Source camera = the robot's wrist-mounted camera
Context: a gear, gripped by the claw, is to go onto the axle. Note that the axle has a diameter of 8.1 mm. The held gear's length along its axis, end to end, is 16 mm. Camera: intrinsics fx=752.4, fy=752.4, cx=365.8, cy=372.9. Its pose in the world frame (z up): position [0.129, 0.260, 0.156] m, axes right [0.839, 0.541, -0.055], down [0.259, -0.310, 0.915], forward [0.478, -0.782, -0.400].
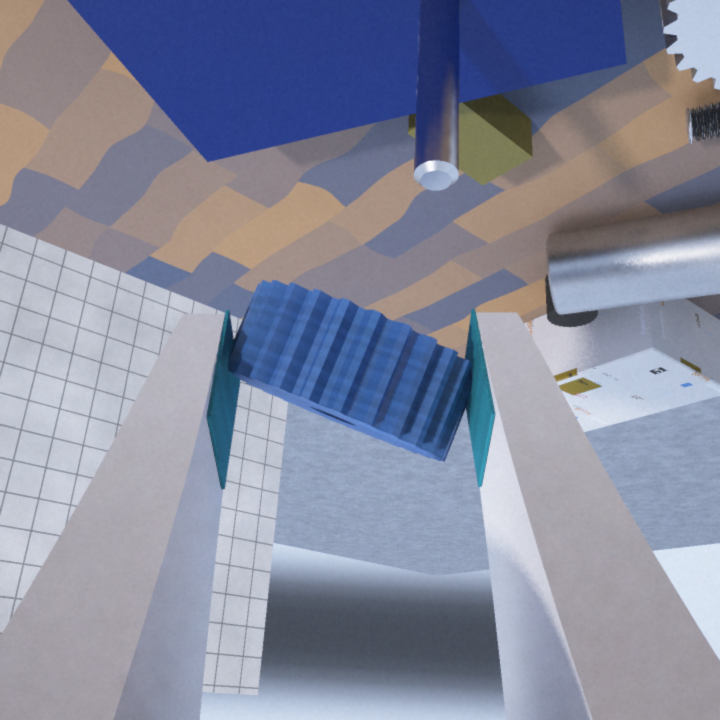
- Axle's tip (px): (436, 180)
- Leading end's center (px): (367, 332)
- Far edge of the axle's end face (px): (435, 190)
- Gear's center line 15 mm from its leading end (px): (335, 409)
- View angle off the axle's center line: 52°
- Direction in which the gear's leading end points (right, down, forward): [0.38, -0.92, 0.11]
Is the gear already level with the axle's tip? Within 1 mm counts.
No
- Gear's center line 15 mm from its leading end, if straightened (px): (363, 409)
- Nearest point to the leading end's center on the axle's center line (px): (433, 304)
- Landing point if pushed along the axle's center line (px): (374, 215)
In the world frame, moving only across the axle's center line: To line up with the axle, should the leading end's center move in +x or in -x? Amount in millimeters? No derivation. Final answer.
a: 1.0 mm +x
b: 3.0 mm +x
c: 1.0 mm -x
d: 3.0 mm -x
b
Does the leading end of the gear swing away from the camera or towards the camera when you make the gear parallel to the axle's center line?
Away
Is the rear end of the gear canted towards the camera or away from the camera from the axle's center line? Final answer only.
Away
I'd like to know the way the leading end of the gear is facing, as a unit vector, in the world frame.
[0.13, 0.40, -0.91]
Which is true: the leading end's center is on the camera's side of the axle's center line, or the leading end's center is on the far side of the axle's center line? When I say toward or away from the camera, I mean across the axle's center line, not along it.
Far side
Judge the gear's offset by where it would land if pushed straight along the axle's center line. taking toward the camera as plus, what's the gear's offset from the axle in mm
-11.1 mm
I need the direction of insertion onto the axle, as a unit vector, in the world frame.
[0.00, 0.00, -1.00]
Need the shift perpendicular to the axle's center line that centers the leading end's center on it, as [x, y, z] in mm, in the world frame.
[3.0, 15.4, 0.0]
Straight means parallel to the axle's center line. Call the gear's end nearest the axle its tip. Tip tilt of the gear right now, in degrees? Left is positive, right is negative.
-20°
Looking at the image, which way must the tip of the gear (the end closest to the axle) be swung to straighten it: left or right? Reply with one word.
left
